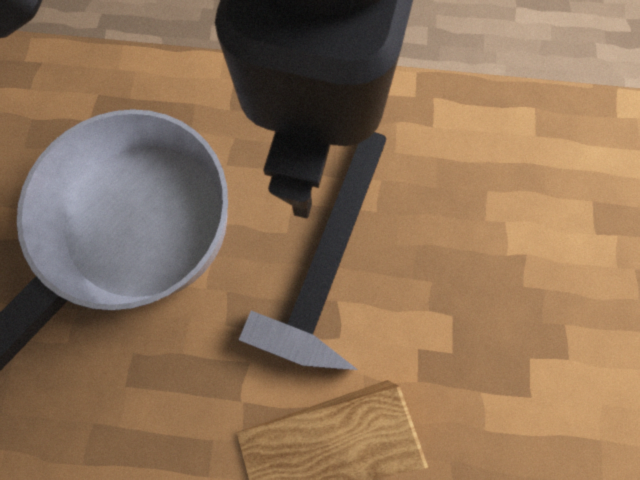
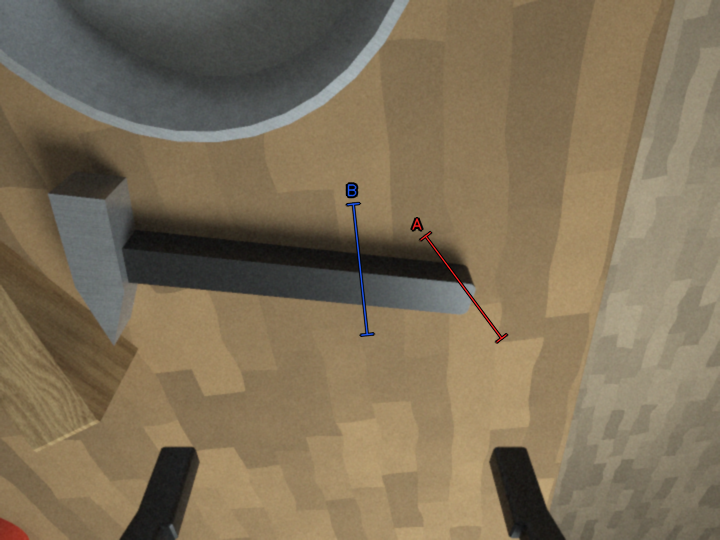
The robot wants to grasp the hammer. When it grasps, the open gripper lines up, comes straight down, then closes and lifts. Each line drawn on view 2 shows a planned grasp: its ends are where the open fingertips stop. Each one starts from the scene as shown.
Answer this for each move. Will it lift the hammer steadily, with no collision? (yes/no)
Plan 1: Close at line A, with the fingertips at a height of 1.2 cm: no
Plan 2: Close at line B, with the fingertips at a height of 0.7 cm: no
